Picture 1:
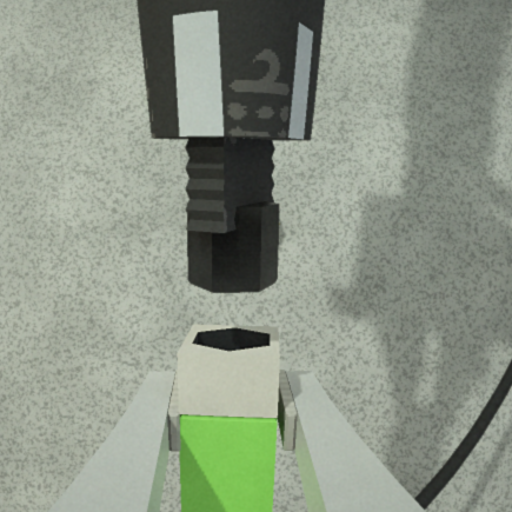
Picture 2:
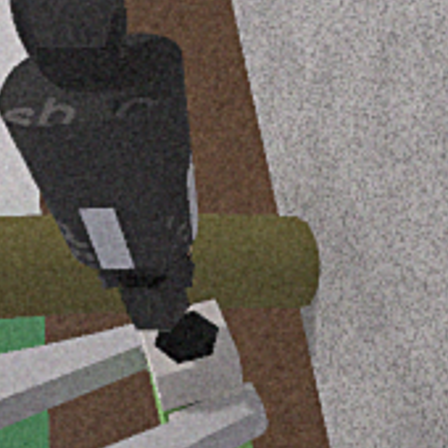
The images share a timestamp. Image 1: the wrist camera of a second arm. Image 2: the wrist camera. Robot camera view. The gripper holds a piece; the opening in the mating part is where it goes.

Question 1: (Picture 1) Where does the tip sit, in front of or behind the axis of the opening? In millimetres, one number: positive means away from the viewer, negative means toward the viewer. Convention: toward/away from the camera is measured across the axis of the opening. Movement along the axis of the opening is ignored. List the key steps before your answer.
Picture 1: tip at (232, 283), opening at (232, 338)
Picture 2: tip at (157, 308), opening at (186, 336)
Let g be the gap along the axis, d the offset away from picture 1's camera, and s the offset to the right in picture 1
s ≈ 0.0 mm
In picture 1 it looks 8.1 mm out along the axis: 0.96 g + 0.27 d = 8.1
In picture 2 it looks -4.6 mm across the axis (right is positive): 0.98 d + 0.2 s = -4.6
Solving: g = 9.8 mm, d = -4.7 mm
Answer: -4.7

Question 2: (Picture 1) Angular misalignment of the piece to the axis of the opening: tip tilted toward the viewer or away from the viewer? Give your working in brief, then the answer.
Tip at (232, 283)
30 mm back along its center line: (234, 75)
If it were straight, that would be at (233, 77)
The difference has a component of 2.8 px toward the viewer
At about 1.42 px/mm, that's 2.8 / 1.42 = 2.0 mm
Its rear end leans asin(2.0 / 30) = 4° that way, so its tip points away from the viewer
Answer: Away

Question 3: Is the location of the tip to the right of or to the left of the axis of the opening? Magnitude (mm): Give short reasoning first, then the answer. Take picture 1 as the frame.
Tip at (232, 283), opening at (232, 338)
Gap along the axis ≈ 9.7 mm
Pushed straight in, it lands at (232, 347)
Its miss has a component of 0.1 px to the right
Scale that way ≈ 6.48 px/mm
Offset = 0.1 / 6.48 = 0.0 mm
Answer: 0.0 mm

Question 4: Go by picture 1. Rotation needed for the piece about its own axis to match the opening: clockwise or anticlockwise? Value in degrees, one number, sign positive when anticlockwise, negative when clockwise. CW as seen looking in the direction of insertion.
22

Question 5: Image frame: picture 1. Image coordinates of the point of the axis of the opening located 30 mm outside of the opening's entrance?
(233, 145)

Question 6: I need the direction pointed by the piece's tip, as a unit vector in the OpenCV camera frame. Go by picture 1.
[0.00, 0.97, 0.26]

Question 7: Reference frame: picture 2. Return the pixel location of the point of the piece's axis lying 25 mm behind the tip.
(128, 211)

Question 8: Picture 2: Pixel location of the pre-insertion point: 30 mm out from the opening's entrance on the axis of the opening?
(164, 220)

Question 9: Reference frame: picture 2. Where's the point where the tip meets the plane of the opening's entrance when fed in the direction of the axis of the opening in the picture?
(164, 343)

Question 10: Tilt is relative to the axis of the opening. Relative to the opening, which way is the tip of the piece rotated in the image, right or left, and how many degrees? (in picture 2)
Right, 4 degrees

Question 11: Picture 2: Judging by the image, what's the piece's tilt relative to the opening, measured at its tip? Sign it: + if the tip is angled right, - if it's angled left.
4°
